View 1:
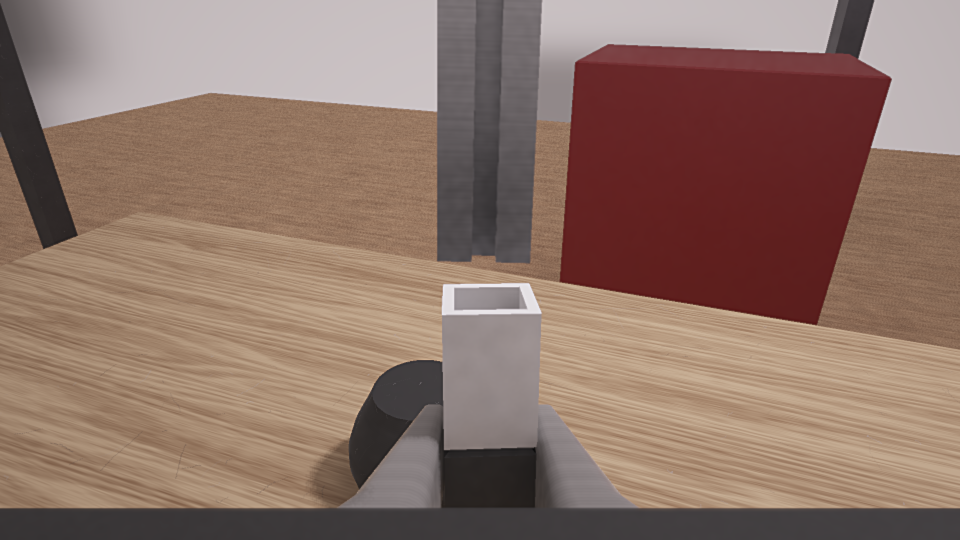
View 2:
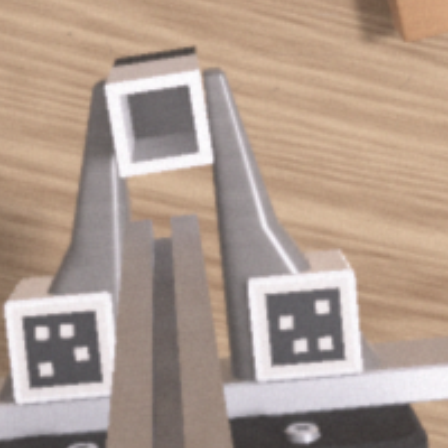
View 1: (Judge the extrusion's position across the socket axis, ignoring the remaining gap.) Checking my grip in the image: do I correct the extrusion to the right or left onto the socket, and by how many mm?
Right, 0.7 mm
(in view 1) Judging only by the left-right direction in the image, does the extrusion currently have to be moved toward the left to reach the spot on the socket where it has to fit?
No
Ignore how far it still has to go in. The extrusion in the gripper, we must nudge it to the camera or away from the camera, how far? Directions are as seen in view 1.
Away from the camera, 16.2 mm.
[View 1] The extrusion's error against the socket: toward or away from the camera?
Toward
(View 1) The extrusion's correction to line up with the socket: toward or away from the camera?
Away
